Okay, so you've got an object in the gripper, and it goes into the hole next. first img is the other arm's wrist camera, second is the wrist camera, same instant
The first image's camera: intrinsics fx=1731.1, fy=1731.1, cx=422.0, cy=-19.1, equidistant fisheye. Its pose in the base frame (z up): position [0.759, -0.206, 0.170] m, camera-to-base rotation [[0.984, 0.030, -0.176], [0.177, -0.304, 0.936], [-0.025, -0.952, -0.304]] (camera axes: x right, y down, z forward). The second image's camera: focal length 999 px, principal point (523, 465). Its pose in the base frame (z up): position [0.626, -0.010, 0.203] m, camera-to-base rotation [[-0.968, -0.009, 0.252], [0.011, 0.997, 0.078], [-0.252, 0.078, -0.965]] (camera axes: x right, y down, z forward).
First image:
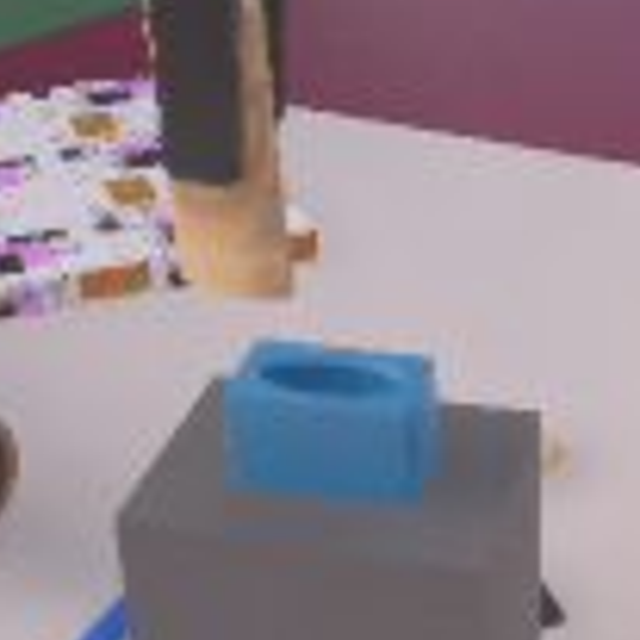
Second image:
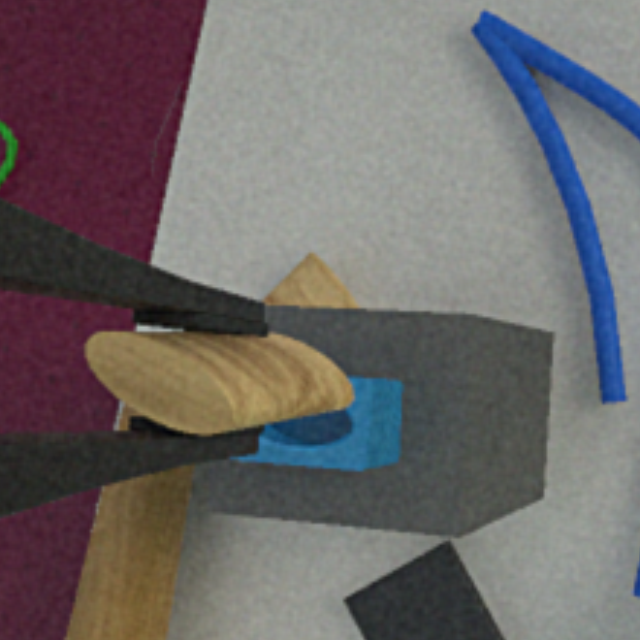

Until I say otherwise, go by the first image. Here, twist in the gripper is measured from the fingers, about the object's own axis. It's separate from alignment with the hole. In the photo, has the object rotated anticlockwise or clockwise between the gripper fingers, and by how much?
It has rotated 24° clockwise between the fingers.
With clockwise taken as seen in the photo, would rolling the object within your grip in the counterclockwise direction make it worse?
No
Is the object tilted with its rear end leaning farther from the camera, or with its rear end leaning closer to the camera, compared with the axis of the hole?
farther
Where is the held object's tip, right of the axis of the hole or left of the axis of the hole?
left
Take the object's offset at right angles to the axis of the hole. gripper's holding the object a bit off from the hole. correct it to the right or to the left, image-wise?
to the right
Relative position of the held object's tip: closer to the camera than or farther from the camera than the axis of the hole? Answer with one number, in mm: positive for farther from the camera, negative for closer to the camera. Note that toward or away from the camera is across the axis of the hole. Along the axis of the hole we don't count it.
-4.9
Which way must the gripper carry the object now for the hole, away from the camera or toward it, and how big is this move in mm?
Away from the camera, 4.9 mm.
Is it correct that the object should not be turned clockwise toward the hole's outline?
Yes
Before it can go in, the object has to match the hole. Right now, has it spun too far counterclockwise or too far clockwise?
clockwise
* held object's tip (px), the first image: (236, 281)
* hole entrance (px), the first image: (330, 375)
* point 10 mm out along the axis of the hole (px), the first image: (326, 311)
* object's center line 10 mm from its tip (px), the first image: (227, 210)
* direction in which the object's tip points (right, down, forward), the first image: [0.08, 0.97, 0.25]
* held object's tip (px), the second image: (297, 371)
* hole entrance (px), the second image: (295, 420)
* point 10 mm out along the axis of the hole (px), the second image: (266, 422)
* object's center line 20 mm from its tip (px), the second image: (235, 376)
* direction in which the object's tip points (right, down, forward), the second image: [0.18, -0.13, 0.97]
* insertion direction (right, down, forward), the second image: [0.25, -0.08, 0.96]
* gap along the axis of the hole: 18.1 mm
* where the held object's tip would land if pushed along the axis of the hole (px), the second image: (347, 372)
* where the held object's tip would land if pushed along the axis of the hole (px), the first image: (245, 398)
